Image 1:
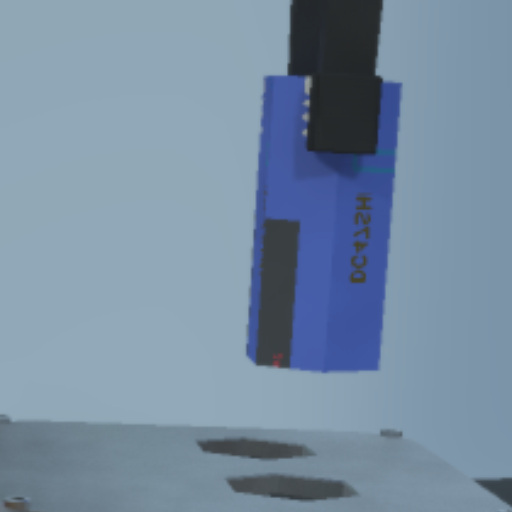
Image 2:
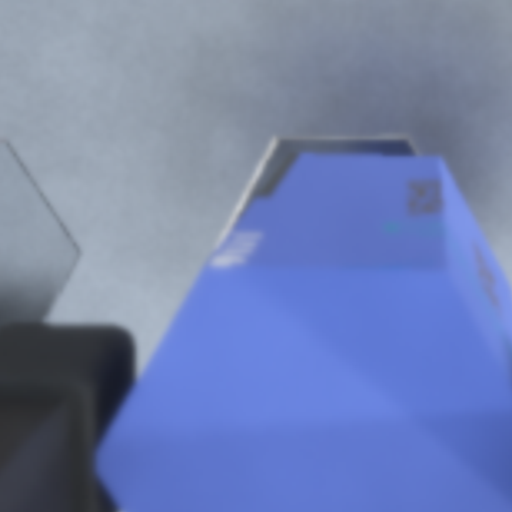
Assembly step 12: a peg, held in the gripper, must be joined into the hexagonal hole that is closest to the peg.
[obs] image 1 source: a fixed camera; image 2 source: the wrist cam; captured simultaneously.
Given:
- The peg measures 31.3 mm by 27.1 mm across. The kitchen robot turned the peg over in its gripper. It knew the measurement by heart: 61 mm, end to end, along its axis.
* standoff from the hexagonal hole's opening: 28.6 mm
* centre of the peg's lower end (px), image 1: [311, 362]
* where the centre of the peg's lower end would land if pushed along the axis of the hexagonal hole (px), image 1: [302, 489]

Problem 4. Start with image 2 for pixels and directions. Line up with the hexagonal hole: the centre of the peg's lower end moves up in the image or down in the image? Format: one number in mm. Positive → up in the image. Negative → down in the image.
-1.8
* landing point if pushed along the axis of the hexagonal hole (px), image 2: [373, 236]
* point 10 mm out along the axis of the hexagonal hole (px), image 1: [294, 442]
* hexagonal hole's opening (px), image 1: [291, 486]
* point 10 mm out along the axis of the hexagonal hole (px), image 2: [340, 266]

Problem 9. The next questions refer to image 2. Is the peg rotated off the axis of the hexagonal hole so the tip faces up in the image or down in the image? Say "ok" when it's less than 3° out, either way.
ok
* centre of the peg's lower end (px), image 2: [363, 282]

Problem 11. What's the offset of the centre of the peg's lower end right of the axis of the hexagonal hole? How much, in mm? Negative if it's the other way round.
3.6

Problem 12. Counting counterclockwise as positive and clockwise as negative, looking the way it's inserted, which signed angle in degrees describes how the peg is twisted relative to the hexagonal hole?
-2°

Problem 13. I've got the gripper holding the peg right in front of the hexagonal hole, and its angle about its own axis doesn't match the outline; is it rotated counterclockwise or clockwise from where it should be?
It's rotated 2° clockwise from where it should be.
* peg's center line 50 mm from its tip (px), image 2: [335, 420]
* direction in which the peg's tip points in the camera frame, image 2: [-0.01, -0.26, 0.96]
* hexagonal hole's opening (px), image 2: [344, 250]

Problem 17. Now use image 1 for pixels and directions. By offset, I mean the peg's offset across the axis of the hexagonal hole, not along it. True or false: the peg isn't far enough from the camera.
True

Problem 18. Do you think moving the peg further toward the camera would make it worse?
Yes
